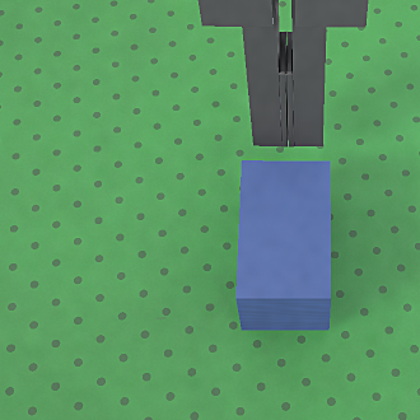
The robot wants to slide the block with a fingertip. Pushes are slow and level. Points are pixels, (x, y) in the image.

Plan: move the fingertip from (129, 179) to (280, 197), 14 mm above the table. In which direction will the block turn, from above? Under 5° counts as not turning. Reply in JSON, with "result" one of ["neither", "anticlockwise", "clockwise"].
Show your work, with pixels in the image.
In the image, it goes mostly right.
The center of mass is at (285, 246).
The push's line passes above the center of mass.
Pushing right, above the center of mass, turns it clockwise.
Answer: {"result": "clockwise"}
